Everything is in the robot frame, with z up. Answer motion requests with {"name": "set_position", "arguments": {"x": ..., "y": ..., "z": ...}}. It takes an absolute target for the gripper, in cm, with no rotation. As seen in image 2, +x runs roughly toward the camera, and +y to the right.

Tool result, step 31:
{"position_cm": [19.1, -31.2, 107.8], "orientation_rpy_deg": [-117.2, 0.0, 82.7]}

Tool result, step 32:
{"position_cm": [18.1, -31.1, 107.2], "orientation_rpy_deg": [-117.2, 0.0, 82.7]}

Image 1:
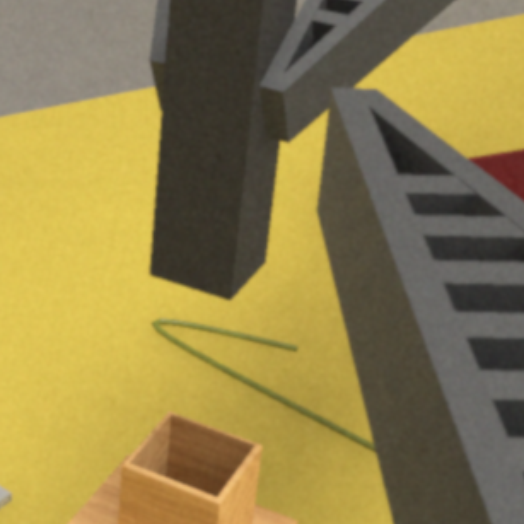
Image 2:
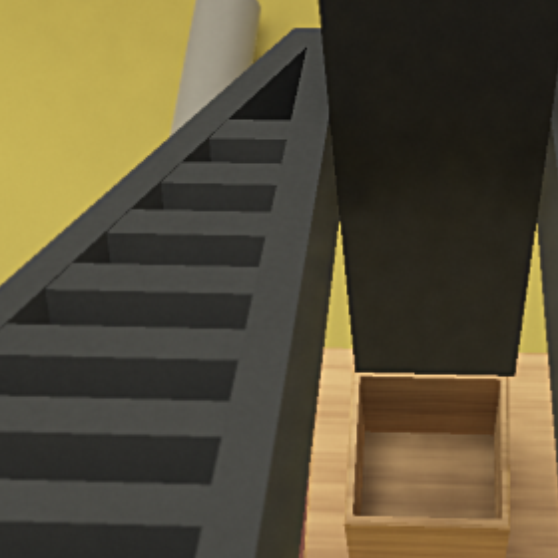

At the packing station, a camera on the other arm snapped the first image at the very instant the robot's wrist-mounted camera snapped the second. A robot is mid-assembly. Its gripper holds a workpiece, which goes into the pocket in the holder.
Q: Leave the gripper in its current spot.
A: {"name": "set_position", "arguments": {"x": 18.1, "y": -31.1, "z": 107.2}}
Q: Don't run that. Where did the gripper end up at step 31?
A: [19.1, -31.2, 107.8]
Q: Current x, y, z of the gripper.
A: [18.1, -31.1, 107.2]
